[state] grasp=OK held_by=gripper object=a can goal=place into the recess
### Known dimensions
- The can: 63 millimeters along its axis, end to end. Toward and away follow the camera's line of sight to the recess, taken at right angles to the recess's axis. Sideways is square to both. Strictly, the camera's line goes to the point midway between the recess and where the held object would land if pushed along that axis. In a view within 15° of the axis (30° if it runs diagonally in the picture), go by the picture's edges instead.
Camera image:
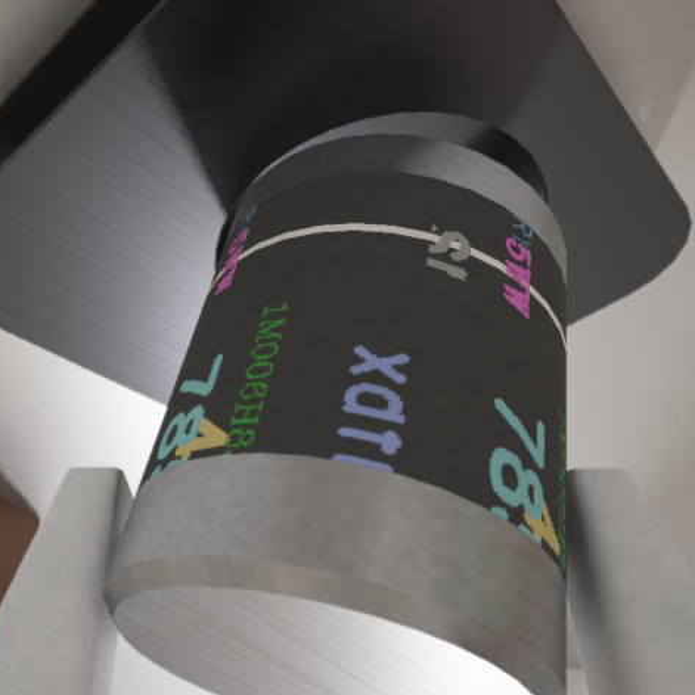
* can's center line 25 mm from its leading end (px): (367, 392)
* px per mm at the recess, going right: 6.0
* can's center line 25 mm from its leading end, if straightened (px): (431, 395)
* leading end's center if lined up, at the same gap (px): (392, 297)
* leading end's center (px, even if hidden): (390, 260)
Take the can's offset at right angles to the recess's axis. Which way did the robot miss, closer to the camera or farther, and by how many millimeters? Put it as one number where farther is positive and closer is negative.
-8.9 mm
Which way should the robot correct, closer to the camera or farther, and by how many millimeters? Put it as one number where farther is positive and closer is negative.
+8.9 mm
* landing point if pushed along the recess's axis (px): (377, 213)
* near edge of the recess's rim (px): (340, 126)
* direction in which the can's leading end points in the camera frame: [0.25, -0.78, 0.57]
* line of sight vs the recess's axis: 48°
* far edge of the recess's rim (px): (406, 342)
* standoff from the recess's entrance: 10.2 mm
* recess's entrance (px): (378, 252)
